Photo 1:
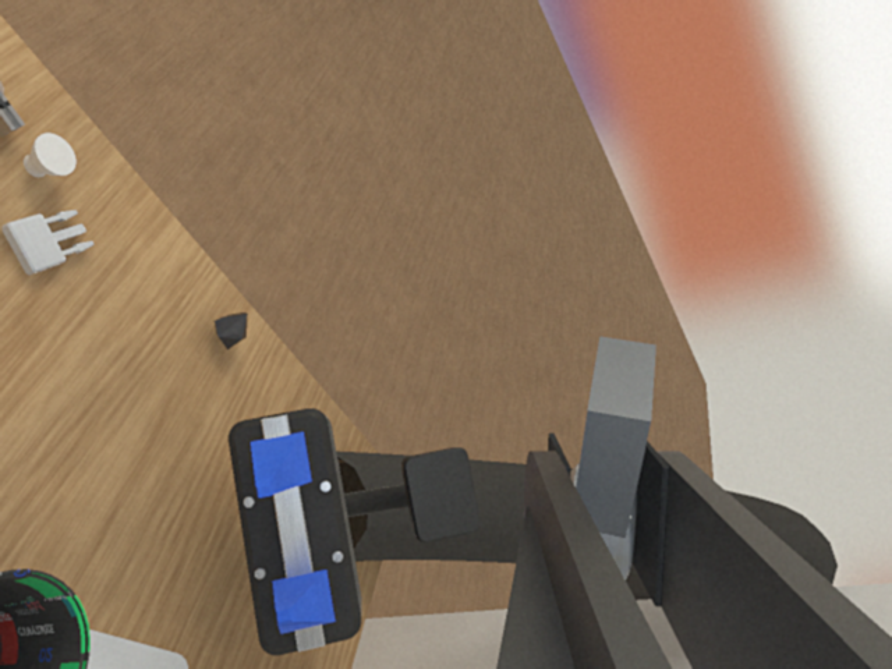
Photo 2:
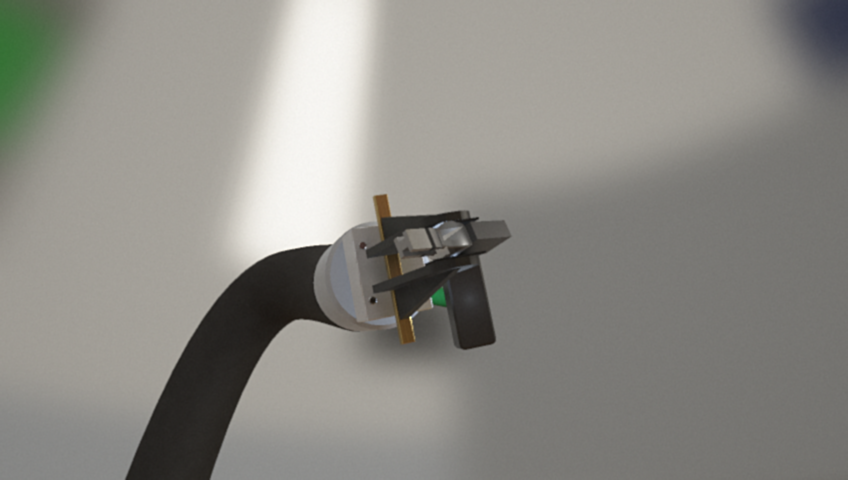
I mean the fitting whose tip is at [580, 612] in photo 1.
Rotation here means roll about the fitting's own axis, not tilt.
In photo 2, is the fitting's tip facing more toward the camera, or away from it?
toward

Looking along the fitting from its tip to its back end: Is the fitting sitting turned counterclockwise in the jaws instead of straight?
yes

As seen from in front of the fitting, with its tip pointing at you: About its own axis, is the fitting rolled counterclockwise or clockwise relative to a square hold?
counterclockwise
